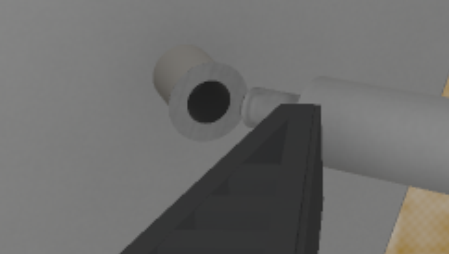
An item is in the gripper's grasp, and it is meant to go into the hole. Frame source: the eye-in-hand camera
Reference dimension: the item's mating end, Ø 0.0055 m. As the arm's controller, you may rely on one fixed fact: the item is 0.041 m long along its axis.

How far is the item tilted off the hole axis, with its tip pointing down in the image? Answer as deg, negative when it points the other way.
2.6
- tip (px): (248, 106)
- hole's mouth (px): (208, 102)
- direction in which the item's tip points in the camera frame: [-0.85, -0.07, 0.53]
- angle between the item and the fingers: 62.2 deg
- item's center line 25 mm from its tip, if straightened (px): (324, 181)
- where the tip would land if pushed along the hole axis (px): (241, 99)
